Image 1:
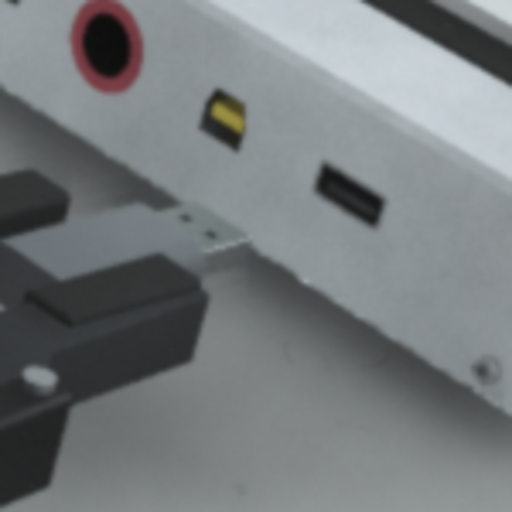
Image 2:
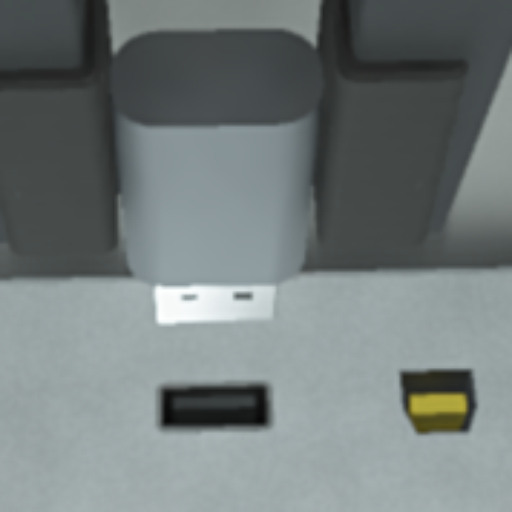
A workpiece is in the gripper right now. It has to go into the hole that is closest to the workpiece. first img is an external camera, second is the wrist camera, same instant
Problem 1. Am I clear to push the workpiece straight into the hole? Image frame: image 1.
Yes. It's lined up and straight, so push it straight in.
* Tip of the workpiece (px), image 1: [221, 232]
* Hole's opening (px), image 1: [349, 195]
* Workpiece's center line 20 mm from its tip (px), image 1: [126, 259]
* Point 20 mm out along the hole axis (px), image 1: [258, 220]
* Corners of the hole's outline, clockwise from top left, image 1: [323, 161], [385, 199], [376, 229], [314, 191]
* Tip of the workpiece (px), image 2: [215, 301]
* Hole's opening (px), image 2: [214, 406]
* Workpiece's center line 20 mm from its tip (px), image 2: [215, 204]
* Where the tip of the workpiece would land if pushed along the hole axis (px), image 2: [214, 405]
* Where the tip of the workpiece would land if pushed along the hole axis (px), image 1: [349, 196]
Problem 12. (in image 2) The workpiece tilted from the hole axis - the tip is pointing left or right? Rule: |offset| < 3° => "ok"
ok
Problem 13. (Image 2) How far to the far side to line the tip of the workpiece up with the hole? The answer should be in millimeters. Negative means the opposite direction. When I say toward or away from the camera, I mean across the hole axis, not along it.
-0.2
